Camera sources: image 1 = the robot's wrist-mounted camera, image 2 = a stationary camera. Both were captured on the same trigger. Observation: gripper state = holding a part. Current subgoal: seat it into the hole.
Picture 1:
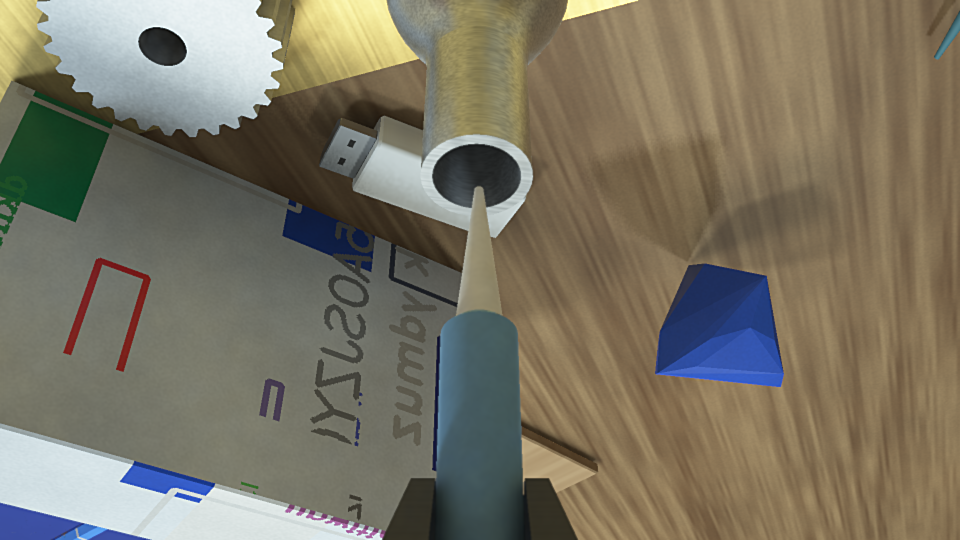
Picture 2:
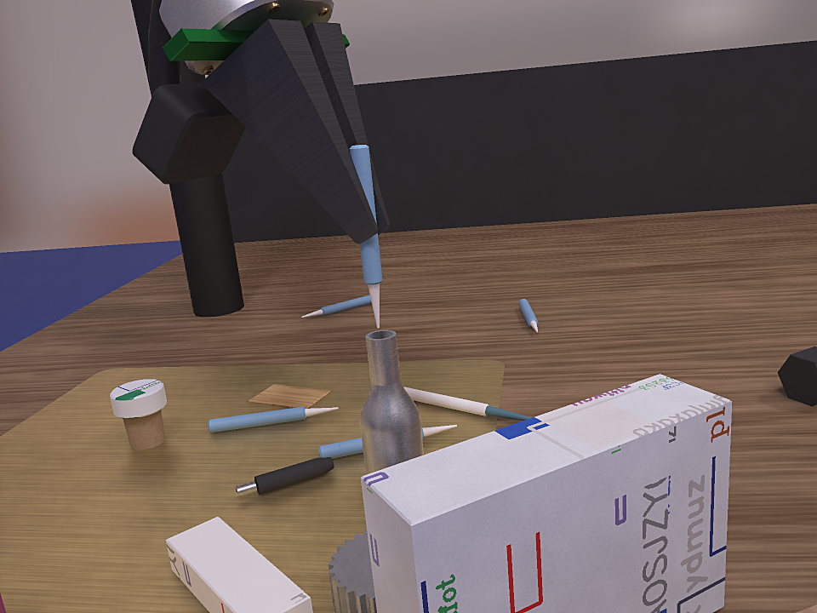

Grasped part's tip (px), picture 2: [378, 327]
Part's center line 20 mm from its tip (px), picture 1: [479, 324]
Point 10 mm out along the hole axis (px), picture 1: [476, 238]
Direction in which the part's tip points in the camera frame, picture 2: [0.09, 0.95, 0.29]
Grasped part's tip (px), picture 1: [478, 189]
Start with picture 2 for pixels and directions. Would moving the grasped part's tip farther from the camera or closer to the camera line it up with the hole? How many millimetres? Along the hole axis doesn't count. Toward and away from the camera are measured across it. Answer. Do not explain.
0.8 mm closer
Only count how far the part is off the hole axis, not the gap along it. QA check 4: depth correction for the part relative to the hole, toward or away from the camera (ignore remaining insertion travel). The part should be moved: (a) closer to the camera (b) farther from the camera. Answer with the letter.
a
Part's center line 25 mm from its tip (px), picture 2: [372, 272]
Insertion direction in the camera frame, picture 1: [0.00, -0.76, 0.65]
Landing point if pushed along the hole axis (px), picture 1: [478, 170]
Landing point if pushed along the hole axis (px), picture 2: [379, 334]
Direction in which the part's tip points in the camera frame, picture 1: [0.00, -0.76, 0.65]
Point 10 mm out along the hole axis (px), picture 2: [378, 313]
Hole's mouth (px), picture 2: [380, 334]
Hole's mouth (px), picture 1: [476, 177]
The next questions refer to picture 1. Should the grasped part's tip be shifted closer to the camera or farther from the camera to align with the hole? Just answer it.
Farther
